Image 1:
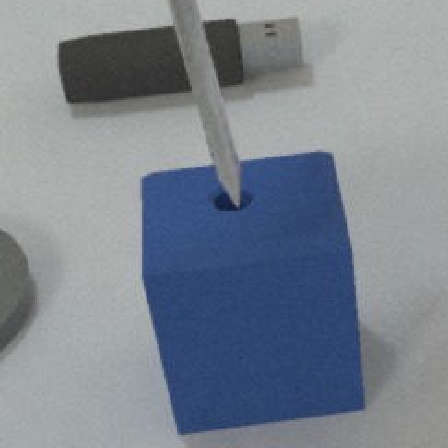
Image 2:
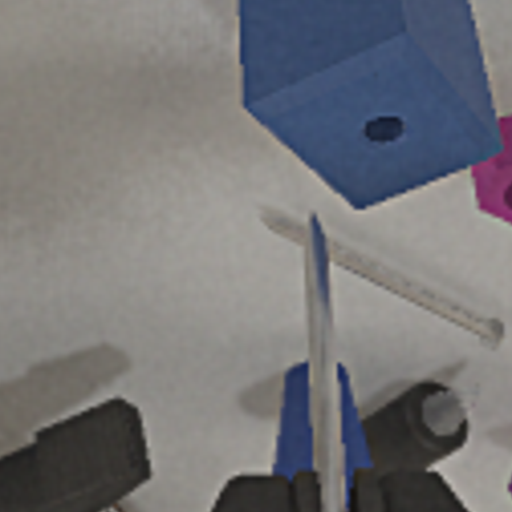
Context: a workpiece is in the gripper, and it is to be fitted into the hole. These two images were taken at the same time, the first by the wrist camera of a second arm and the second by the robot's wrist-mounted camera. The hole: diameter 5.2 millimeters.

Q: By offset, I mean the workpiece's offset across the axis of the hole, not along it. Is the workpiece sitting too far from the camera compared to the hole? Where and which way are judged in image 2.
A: Yes
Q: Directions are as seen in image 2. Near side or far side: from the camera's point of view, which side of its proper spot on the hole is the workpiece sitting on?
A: Far side
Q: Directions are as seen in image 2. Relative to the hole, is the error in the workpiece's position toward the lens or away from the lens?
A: Away from the lens
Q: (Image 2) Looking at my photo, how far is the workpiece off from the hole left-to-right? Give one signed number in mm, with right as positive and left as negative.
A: -9.7 mm
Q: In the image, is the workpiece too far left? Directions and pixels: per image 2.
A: Yes
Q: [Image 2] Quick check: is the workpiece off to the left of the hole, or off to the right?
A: It's off to the left.
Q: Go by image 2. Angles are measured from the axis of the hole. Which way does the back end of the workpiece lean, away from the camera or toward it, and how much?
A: Toward the camera, 6 degrees.
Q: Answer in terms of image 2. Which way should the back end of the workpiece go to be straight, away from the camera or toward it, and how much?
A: Away from the camera, 6 degrees.
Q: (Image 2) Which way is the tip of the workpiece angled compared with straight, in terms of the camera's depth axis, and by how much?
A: Away from the camera, 6°
